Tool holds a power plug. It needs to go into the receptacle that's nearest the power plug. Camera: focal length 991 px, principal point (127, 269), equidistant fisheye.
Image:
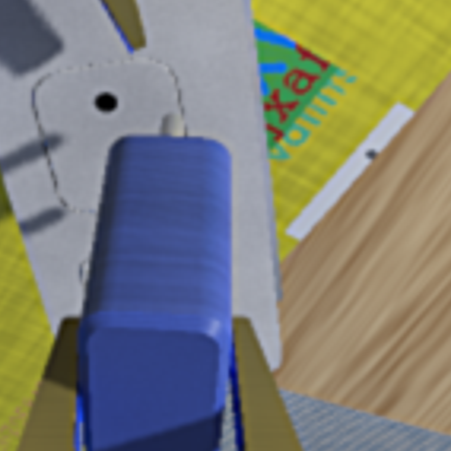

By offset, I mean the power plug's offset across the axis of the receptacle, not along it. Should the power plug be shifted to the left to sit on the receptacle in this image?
Yes
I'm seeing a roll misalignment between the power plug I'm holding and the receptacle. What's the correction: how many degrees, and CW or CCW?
10° CCW
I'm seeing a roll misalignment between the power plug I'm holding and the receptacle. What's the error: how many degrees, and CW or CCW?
10° CW
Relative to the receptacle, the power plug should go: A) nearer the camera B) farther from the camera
B
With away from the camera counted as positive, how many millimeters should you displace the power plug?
4.4 mm
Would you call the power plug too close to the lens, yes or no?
Yes
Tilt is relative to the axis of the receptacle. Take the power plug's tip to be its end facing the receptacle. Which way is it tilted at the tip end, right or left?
right
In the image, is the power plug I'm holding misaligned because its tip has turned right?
Yes
